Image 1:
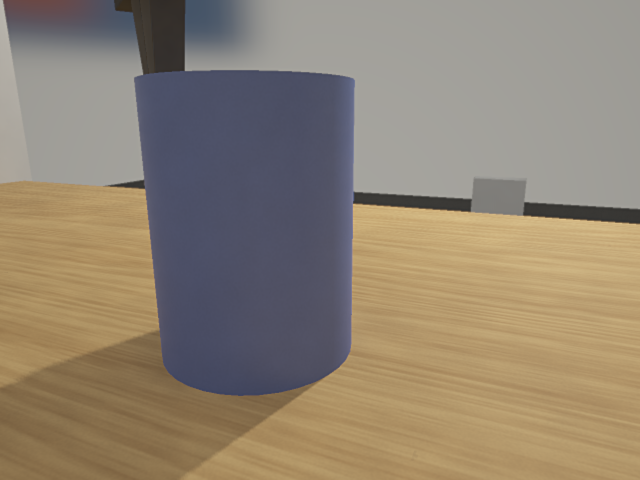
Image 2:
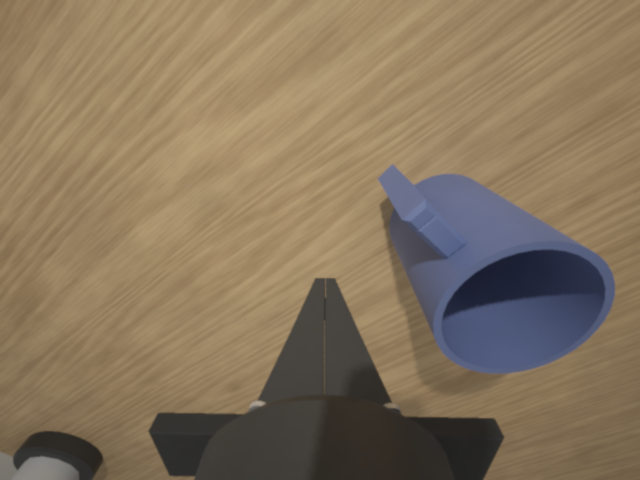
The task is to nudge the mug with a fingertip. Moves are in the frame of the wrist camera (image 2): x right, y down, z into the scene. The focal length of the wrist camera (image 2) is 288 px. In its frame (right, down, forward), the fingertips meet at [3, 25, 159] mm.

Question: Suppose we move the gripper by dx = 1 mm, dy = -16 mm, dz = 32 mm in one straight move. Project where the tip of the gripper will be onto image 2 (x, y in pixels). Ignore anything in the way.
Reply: [325, 253]

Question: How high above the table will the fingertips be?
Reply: 26 mm

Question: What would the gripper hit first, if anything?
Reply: Nothing

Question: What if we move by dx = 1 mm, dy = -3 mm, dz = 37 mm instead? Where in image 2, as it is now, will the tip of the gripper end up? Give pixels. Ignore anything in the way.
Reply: [326, 272]

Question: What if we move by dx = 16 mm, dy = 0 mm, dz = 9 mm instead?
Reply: [352, 283]

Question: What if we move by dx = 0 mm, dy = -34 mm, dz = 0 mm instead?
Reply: [325, 223]

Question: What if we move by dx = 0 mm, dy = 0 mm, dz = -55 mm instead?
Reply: [327, 310]
